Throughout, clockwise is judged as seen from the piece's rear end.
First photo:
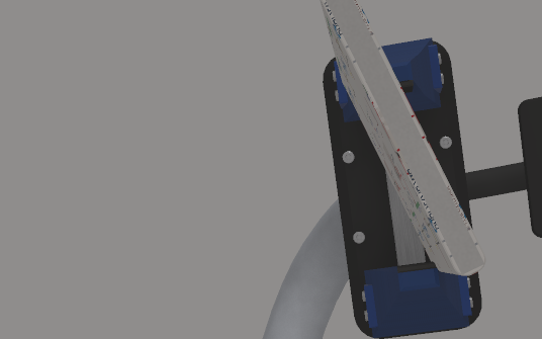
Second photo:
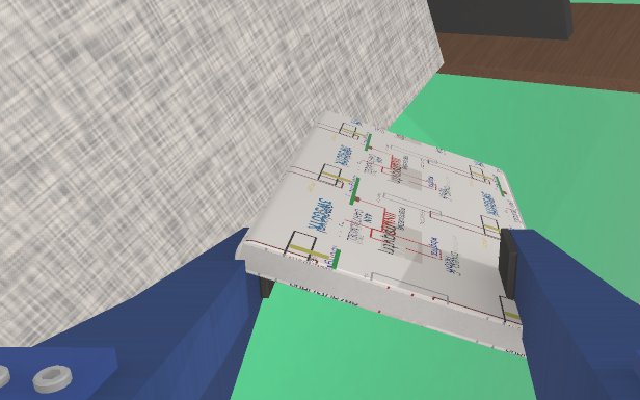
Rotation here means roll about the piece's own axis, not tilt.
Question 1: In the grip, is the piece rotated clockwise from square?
yes
